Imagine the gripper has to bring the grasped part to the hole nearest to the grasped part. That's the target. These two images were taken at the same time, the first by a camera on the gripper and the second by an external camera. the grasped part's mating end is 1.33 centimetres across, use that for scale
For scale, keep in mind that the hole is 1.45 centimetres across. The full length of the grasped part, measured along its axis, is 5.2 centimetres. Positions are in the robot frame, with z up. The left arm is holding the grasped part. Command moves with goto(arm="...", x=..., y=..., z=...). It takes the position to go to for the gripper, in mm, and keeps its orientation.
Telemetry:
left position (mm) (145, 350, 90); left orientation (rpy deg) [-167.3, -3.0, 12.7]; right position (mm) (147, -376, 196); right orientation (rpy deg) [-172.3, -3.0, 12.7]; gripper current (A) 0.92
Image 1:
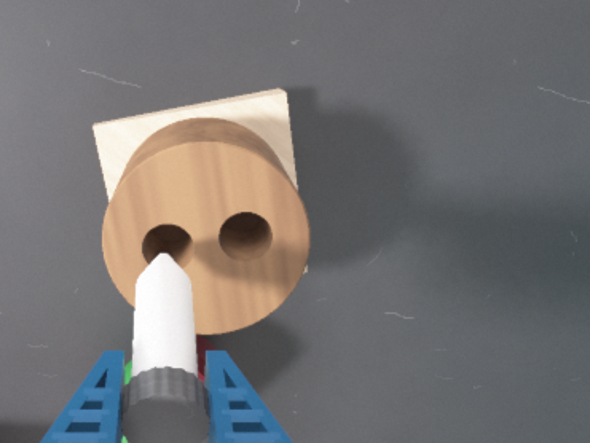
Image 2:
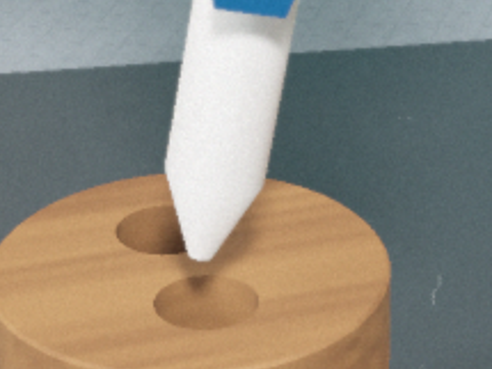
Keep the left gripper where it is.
goto(arm="left", x=145, y=350, z=90)
